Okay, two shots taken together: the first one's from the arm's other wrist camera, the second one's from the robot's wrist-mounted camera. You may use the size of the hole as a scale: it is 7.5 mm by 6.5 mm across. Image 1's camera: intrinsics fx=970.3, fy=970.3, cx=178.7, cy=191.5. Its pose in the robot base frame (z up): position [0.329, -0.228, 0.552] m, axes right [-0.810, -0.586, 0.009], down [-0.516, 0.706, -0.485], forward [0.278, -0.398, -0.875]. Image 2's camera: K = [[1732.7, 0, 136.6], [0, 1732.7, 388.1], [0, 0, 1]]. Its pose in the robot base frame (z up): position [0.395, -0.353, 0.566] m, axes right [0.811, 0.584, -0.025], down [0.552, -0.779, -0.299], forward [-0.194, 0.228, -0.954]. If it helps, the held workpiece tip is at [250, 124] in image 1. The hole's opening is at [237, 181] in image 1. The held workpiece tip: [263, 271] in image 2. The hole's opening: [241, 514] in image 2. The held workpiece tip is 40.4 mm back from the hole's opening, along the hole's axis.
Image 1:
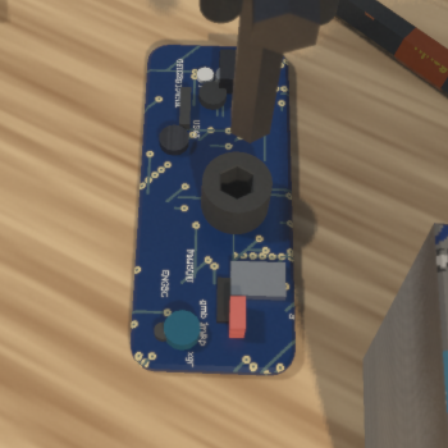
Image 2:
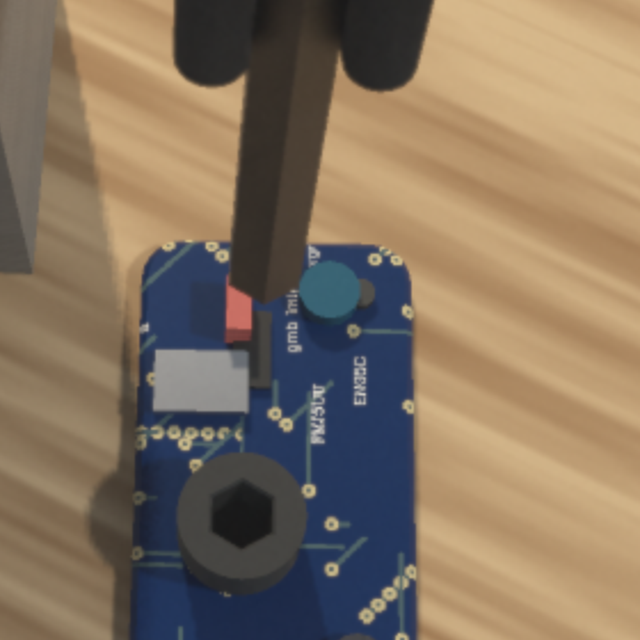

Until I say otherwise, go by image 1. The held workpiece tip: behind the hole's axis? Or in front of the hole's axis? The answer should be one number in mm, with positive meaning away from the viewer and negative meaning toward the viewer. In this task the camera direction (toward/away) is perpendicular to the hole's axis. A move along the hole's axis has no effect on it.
-12.6

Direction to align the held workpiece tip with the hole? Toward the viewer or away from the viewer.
away

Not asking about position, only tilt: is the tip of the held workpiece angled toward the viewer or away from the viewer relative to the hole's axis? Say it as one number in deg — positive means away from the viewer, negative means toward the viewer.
6

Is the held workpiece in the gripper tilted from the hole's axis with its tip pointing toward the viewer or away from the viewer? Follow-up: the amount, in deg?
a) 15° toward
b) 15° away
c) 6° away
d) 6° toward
c
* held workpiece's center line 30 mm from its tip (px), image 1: [263, 18]
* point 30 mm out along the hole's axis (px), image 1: [248, 96]
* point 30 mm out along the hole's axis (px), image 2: [252, 439]
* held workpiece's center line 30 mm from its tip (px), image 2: [288, 82]
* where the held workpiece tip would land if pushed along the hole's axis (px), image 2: [247, 403]
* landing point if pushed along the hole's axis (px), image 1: [234, 238]
